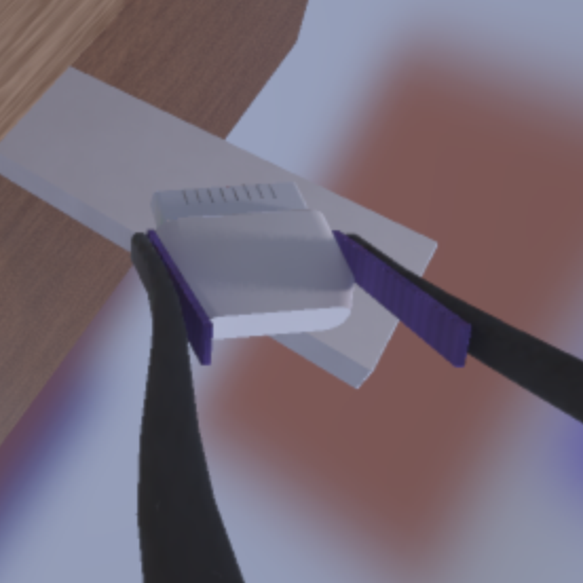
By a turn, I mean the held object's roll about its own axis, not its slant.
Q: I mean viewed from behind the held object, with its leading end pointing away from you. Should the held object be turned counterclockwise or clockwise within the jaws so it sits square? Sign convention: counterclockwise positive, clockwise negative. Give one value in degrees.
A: 0.2
